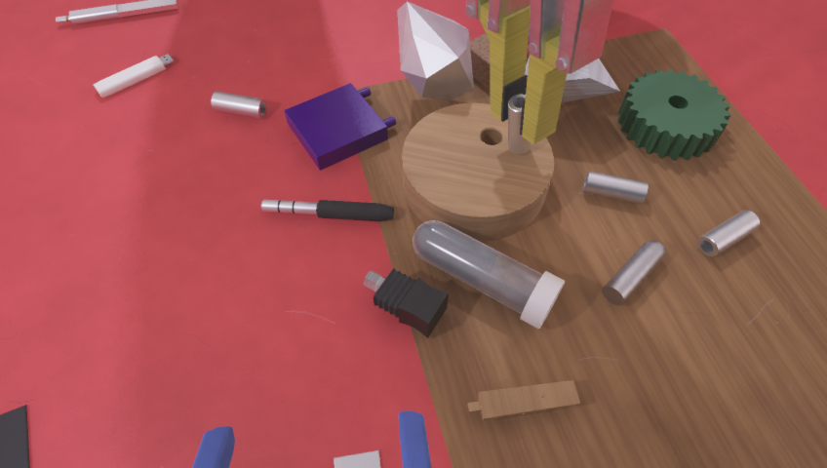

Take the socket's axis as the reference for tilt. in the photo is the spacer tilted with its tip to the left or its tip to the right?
right
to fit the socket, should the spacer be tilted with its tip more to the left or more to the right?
left
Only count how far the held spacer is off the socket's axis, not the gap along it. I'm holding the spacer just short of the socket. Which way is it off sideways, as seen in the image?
Right.
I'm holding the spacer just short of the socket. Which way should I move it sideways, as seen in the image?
Left.
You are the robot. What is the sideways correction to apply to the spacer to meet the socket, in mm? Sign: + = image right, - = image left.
-14.9 mm
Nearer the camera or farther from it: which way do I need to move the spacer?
Farther from it.
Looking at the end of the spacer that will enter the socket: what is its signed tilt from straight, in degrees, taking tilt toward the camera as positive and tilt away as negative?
-3°
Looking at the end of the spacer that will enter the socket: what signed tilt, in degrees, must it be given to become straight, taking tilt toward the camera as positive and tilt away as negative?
3°
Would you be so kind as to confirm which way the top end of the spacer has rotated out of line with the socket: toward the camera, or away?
Toward
